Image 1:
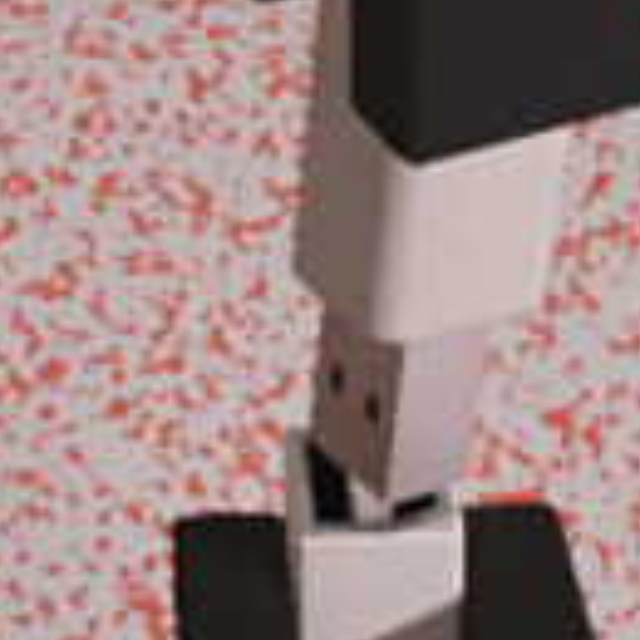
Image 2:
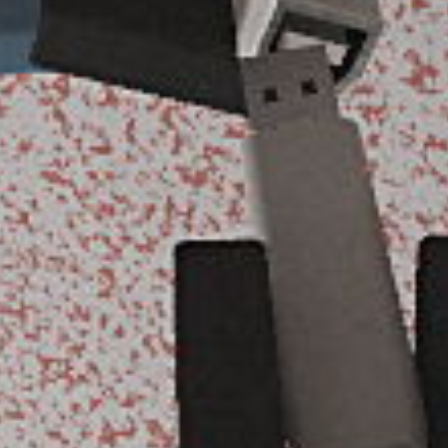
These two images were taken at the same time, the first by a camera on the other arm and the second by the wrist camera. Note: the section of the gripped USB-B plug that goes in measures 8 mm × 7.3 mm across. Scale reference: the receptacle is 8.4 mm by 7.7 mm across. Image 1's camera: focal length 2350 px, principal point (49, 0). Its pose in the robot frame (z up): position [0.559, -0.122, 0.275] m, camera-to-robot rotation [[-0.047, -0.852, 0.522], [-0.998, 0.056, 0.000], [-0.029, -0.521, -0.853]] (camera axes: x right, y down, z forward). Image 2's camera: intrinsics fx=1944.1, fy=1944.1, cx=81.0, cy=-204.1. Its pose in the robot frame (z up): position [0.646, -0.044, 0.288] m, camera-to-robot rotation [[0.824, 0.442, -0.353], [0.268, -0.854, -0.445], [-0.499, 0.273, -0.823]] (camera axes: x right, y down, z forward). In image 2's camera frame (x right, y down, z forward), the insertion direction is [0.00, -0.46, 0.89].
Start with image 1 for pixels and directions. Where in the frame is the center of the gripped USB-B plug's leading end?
(393, 459)
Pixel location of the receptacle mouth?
(370, 478)
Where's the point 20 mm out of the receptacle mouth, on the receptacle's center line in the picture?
(374, 210)
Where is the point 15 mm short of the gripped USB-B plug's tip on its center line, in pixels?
(421, 243)
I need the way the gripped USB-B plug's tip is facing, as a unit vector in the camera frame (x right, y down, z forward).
[-0.05, 0.92, 0.39]
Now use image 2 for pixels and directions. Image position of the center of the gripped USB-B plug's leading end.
(287, 77)
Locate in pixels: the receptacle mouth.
(313, 53)
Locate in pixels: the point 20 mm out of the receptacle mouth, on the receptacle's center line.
(337, 188)
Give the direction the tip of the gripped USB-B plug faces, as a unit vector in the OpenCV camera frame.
[-0.05, -0.56, 0.82]
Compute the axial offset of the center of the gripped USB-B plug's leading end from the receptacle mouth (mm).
3.5 mm
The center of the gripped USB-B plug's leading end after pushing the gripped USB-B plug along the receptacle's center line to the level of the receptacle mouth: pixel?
(283, 55)
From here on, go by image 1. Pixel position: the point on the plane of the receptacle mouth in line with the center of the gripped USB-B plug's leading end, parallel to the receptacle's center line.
(392, 504)
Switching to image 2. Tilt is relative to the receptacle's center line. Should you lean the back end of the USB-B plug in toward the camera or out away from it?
toward
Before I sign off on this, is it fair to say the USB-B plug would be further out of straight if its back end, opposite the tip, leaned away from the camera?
Yes
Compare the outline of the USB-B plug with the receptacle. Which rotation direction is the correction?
Clockwise
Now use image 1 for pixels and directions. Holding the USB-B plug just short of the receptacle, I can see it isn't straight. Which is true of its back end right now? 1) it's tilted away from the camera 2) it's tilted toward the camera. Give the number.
1
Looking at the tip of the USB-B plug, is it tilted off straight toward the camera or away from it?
Toward
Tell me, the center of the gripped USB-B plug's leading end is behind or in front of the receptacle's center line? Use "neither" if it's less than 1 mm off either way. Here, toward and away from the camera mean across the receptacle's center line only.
in front
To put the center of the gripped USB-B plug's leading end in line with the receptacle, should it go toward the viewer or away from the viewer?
away
